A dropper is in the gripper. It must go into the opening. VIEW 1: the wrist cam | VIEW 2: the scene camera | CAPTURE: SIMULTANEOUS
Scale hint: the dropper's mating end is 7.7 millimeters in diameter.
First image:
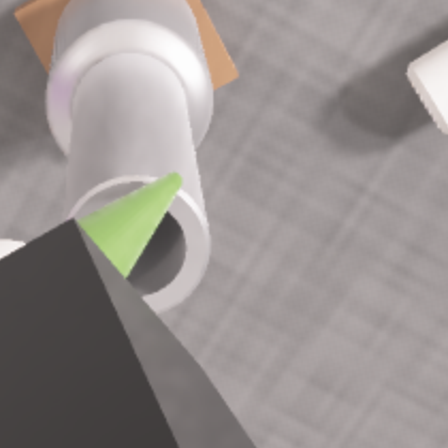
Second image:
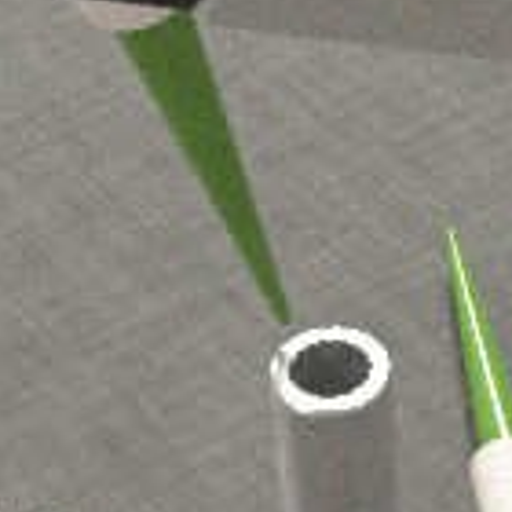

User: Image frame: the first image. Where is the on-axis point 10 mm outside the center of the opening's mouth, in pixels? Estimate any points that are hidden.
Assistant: (136, 289)
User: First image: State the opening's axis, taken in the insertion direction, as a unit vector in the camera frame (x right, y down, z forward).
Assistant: [0.08, -0.38, 0.92]
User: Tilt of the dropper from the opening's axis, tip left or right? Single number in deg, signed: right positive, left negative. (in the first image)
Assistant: +12
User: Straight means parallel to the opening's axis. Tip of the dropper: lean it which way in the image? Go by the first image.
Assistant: Left
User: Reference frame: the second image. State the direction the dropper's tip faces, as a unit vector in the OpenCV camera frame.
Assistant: [0.23, 0.64, 0.73]
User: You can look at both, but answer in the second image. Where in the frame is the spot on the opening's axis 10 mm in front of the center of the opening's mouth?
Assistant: (323, 295)
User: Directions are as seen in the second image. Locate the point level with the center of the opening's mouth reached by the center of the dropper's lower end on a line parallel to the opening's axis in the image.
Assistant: (286, 333)
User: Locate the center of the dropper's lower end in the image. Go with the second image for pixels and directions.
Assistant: (285, 320)
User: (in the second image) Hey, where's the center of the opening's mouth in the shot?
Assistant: (330, 368)
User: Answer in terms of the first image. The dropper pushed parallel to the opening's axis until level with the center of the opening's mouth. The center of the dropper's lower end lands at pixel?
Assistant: (172, 175)
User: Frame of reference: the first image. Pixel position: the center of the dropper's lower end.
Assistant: (173, 181)
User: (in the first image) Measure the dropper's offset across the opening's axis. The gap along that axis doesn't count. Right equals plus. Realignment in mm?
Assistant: -3.6 mm
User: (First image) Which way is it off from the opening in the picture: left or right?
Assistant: Right
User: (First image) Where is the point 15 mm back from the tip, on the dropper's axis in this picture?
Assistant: (135, 216)
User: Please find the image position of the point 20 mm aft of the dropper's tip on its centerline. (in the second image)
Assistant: (230, 196)
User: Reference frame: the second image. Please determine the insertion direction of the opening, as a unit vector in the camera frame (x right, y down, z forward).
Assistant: [0.05, 0.77, 0.64]
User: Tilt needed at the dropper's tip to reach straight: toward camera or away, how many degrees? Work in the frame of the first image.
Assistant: Toward, 7°
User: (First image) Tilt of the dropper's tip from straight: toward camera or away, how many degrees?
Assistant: Away, 7°
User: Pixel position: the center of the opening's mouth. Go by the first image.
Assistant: (135, 249)
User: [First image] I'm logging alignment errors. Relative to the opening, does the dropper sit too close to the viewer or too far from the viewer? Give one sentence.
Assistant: It sits too close to the viewer.
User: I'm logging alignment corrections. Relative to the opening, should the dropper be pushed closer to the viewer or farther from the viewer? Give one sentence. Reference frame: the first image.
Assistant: It should be pushed farther from the viewer.
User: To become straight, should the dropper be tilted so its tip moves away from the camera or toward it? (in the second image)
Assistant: It should be tilted so its tip moves toward the camera.
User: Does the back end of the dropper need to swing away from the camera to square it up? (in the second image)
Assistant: Yes
